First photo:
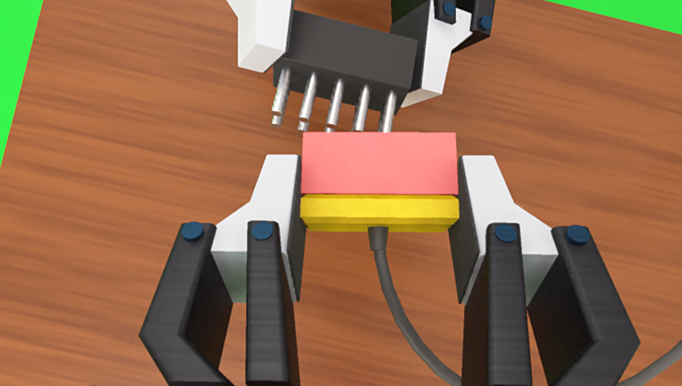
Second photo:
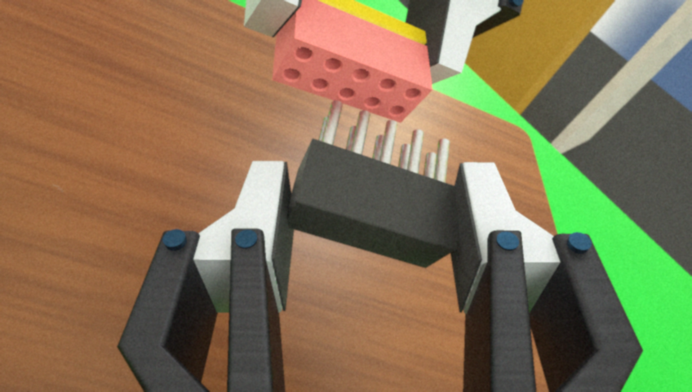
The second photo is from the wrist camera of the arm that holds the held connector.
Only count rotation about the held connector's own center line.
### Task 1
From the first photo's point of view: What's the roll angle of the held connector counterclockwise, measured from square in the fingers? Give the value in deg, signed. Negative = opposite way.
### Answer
18

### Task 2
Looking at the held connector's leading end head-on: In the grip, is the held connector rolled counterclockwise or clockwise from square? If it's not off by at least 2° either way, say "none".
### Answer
Counterclockwise
